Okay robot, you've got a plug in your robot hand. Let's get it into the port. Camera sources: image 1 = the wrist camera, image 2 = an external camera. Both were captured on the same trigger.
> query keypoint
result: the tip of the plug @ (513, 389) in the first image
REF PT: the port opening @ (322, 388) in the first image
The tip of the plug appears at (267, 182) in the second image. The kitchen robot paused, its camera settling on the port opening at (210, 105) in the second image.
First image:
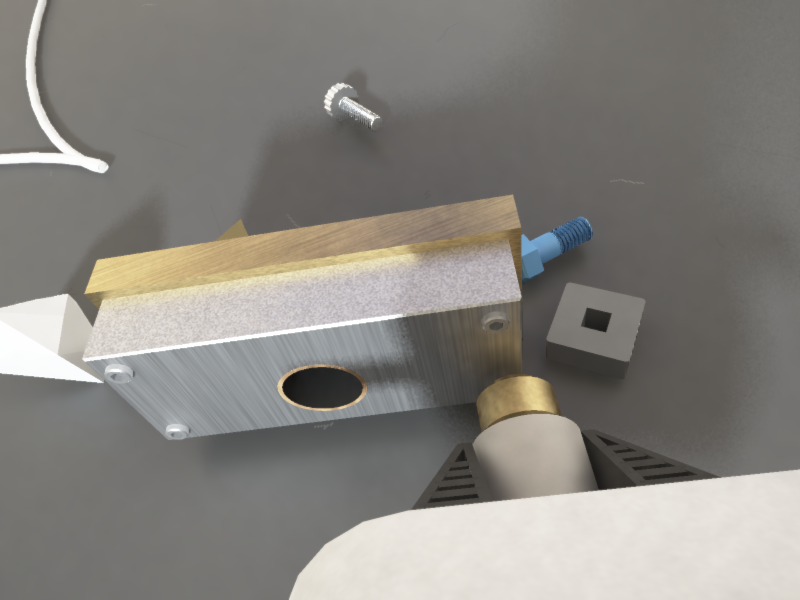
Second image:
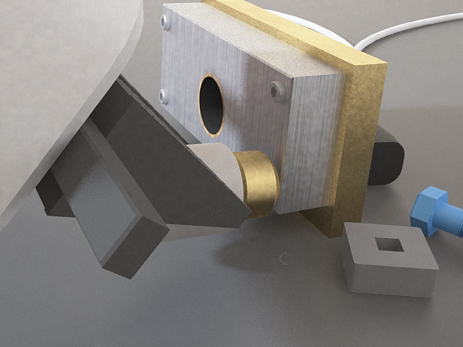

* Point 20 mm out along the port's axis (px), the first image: (319, 470)
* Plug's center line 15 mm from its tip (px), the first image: (526, 447)
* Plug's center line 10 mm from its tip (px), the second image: (234, 186)
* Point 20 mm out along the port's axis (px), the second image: (151, 111)
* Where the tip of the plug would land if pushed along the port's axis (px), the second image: (275, 181)
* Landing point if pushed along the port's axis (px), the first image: (511, 380)
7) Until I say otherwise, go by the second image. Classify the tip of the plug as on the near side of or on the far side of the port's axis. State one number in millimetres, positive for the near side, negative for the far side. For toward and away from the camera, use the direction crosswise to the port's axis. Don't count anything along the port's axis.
37
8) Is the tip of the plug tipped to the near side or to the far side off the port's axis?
Far side
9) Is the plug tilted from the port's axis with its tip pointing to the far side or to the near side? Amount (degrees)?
Far side, 3 degrees
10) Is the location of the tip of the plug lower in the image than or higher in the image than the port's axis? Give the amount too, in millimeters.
Lower, 24 mm
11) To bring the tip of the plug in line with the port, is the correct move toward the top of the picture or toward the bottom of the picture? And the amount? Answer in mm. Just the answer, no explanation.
Up, 24 mm
